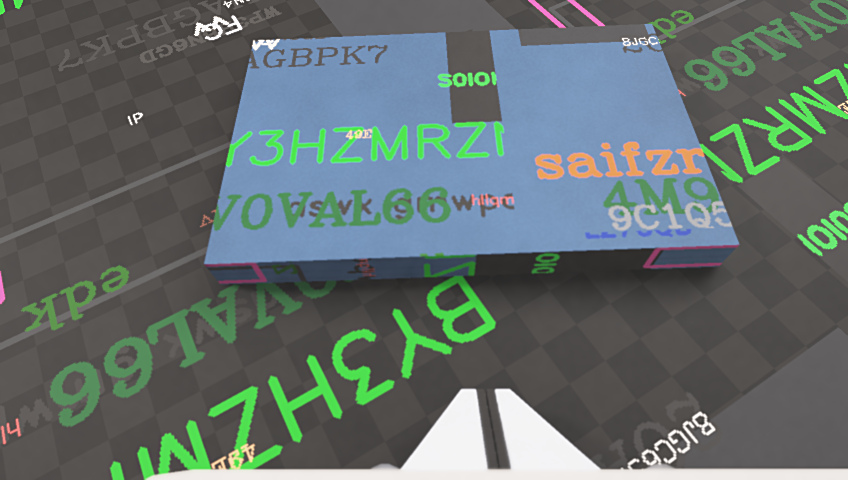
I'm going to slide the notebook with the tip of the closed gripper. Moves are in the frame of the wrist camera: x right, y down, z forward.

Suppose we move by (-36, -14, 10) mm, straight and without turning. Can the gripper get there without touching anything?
Yes.

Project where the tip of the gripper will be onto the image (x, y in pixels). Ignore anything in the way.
(332, 333)

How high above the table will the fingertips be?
7 mm

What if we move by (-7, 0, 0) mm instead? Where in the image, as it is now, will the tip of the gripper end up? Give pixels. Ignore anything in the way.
(451, 402)

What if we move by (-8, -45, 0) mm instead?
(448, 197)
